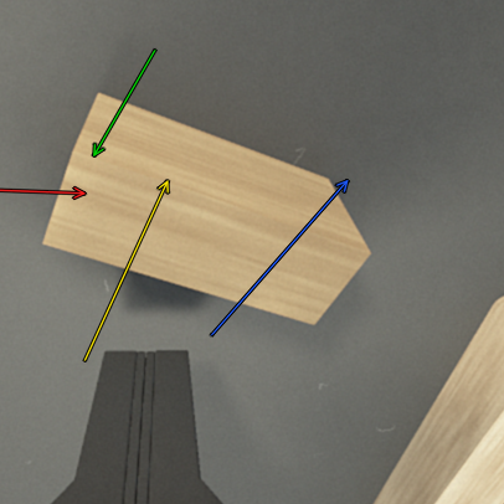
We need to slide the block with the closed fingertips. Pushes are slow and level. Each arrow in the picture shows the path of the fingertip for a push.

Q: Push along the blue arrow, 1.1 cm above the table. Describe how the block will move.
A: It slides, and turns counterclockwise by about 50° (seen from above).
